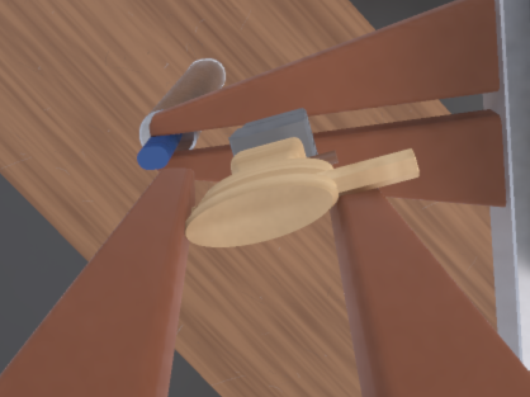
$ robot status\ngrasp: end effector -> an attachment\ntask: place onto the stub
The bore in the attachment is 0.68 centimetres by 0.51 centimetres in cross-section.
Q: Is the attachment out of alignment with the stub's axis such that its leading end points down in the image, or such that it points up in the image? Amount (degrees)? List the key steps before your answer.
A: Leading end at (281, 142)
50 mm back along its center line: (267, 186)
If it were straight, that would be at (283, 228)
The difference has a component of 40.8 px up in the image
At about 7.41 px/mm, that's 40.8 / 7.41 = 5.5 mm
Its back end leans asin(5.5 / 50) = 6° that way, so its leading end points down in the image
Final answer: Down, 6 deg
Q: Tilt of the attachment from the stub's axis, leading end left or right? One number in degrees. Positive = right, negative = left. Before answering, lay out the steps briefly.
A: Leading end at (281, 142)
50 mm back along its center line: (267, 186)
If it were straight, that would be at (283, 228)
The difference has a component of 15.8 px left
At about 7.77 px/mm, that's 15.8 / 7.77 = 2.0 mm
Its back end leans asin(2.0 / 50) = 2° that way, so its leading end points right
Final answer: 2
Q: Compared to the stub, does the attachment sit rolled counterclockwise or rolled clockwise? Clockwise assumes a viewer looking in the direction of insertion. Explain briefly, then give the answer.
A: Across its leading end, its midline runs from (250, 150) to (312, 133)
Matched to the stub, that would run from (249, 146) to (313, 138)
So it's rolled about 8° counterclockwise
Final answer: Counterclockwise
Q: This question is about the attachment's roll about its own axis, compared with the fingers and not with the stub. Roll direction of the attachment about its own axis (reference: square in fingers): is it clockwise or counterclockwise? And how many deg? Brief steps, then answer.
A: Across its leading end, its midline runs from (250, 150) to (312, 133)
Square in the fingers, that would run from (249, 142) to (313, 142)
So it's rolled about 16° counterclockwise
Final answer: Counterclockwise, 16 deg
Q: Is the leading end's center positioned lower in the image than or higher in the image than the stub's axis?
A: Higher
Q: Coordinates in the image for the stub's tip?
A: (152, 158)
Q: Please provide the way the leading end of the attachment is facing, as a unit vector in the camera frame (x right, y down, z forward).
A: [0.07, -0.15, 0.99]
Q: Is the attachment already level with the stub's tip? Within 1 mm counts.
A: Yes
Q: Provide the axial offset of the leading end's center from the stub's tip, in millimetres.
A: 0.8 mm
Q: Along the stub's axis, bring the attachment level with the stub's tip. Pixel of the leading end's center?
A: (281, 141)
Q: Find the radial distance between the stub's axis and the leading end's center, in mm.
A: 25.4 mm
